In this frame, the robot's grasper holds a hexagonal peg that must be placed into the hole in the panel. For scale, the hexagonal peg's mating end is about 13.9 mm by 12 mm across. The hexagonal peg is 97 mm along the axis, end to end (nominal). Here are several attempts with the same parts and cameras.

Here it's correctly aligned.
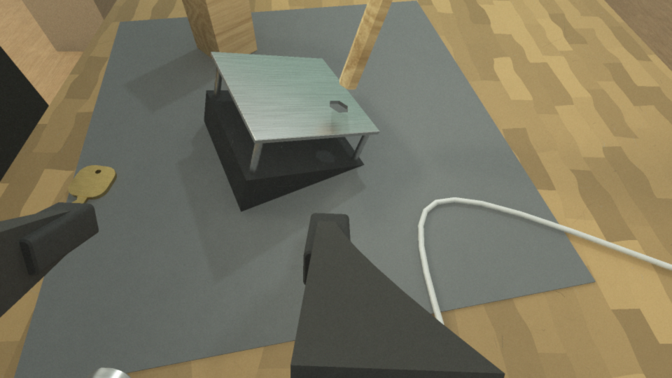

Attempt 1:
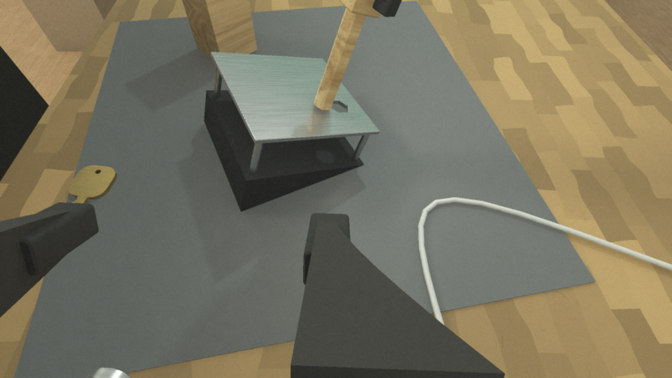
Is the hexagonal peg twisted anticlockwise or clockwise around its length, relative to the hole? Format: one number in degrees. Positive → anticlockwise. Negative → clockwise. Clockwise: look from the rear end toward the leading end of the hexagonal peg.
-2

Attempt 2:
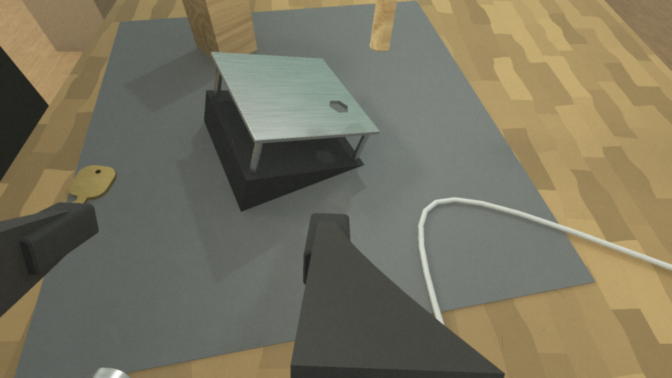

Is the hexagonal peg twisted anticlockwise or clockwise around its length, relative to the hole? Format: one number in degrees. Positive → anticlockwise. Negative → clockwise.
0

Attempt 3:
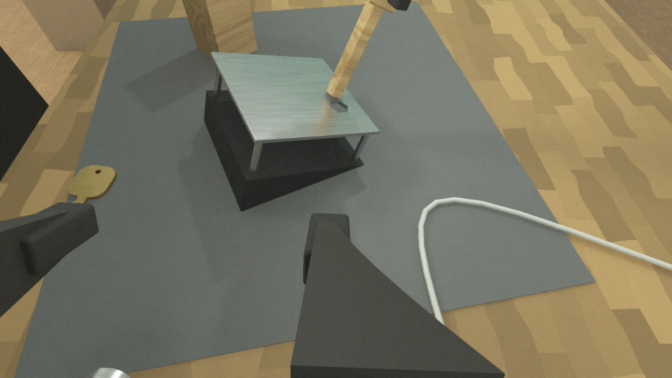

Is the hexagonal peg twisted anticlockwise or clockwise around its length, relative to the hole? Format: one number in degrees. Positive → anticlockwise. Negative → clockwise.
-14
